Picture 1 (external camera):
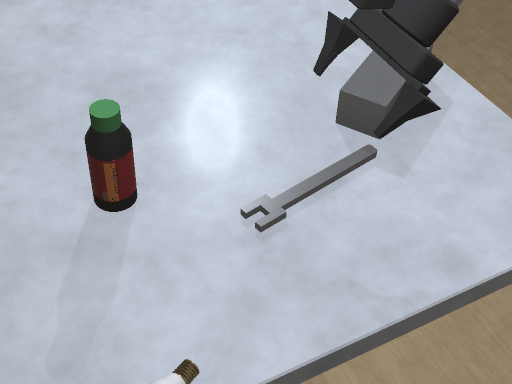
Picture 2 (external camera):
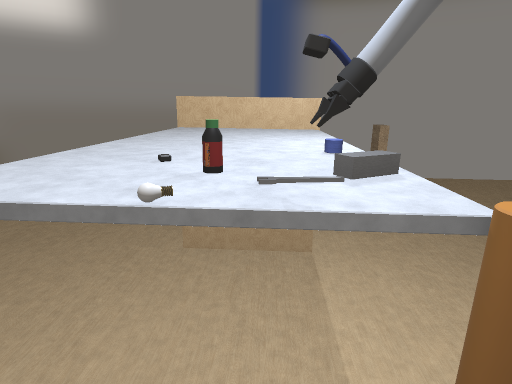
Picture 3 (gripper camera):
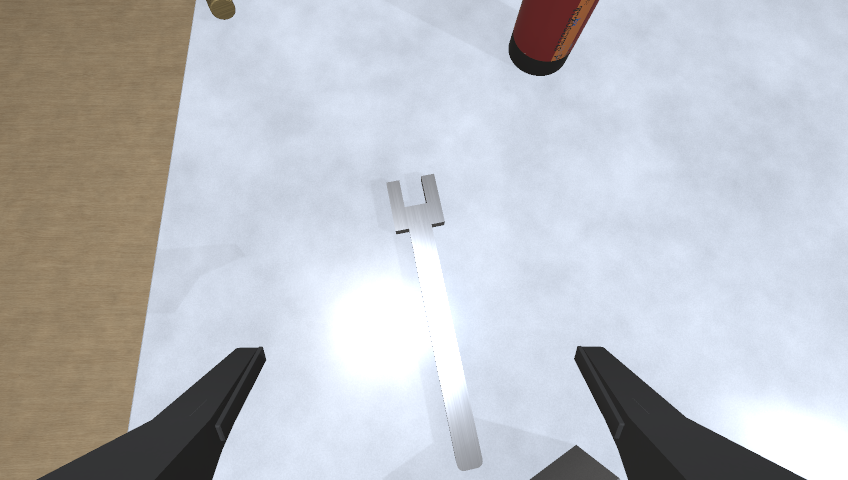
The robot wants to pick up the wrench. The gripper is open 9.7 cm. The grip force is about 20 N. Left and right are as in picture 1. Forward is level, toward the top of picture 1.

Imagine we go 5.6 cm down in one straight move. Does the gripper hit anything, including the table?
No
